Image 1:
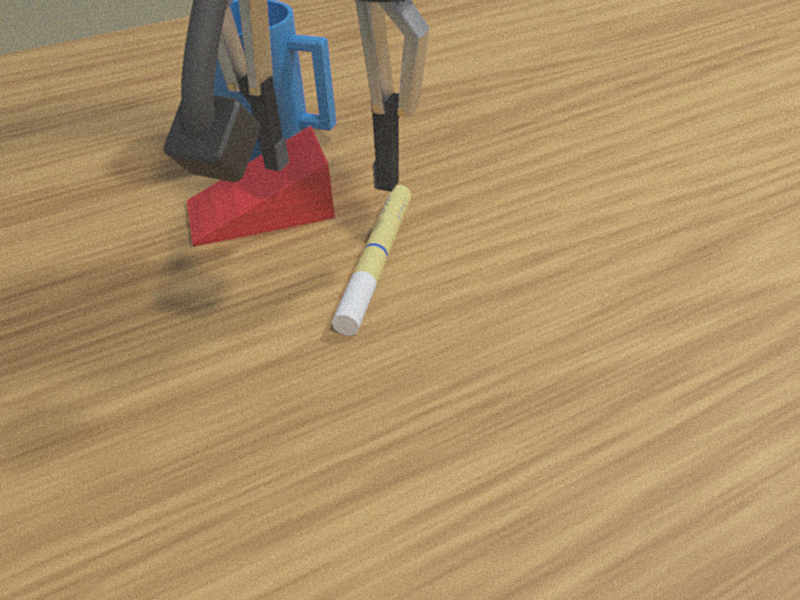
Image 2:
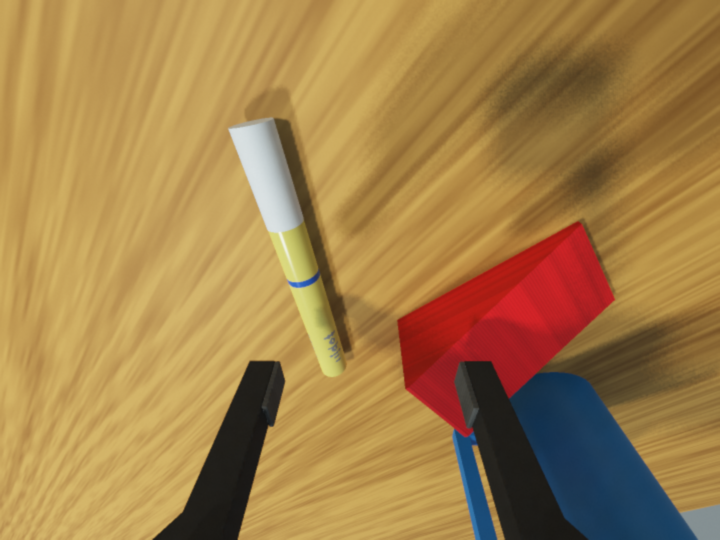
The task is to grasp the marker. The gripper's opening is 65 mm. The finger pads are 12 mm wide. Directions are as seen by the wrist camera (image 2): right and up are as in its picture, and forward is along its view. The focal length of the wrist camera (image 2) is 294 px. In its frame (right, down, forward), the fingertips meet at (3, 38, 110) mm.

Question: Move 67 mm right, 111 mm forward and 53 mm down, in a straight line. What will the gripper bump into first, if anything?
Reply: The wedge
